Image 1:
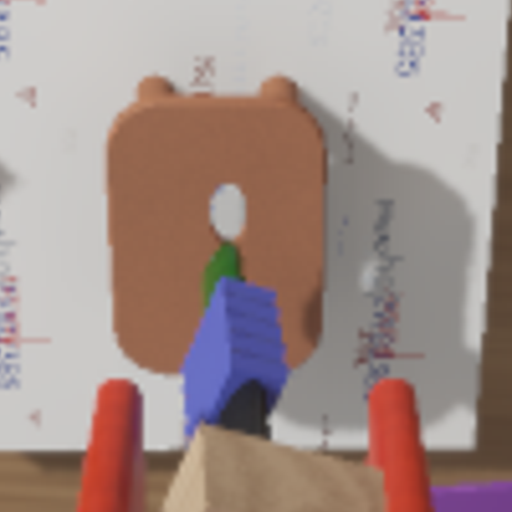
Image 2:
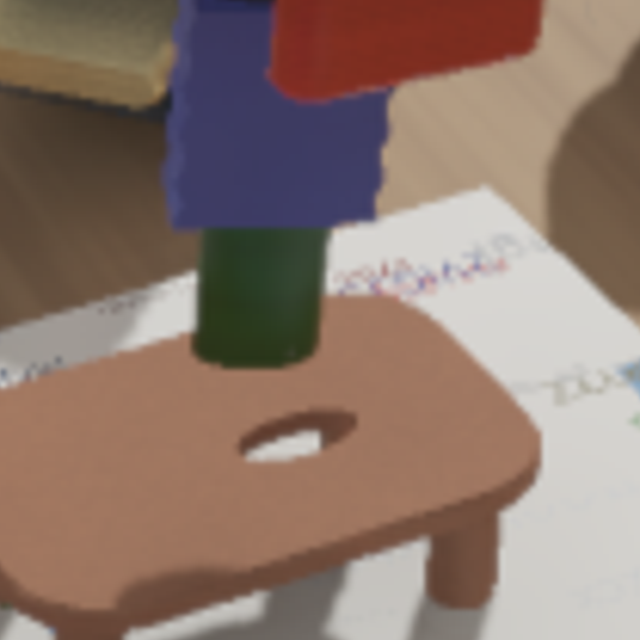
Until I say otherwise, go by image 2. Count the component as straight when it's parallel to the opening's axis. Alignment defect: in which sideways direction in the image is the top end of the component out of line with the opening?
Right

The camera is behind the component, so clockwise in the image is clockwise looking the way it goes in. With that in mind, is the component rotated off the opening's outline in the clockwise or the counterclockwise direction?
It's rotated off in the clockwise direction.

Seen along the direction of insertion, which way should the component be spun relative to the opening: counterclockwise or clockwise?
It should be spun counterclockwise.

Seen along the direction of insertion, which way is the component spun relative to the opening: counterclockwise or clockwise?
It's spun clockwise.

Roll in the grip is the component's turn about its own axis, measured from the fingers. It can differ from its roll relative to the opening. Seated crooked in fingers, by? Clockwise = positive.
+21°

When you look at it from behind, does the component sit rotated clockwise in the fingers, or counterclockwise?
clockwise

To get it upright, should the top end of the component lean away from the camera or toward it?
away

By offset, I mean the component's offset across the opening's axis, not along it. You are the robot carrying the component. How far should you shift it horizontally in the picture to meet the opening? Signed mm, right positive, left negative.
+3.0 mm

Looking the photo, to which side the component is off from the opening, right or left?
Left
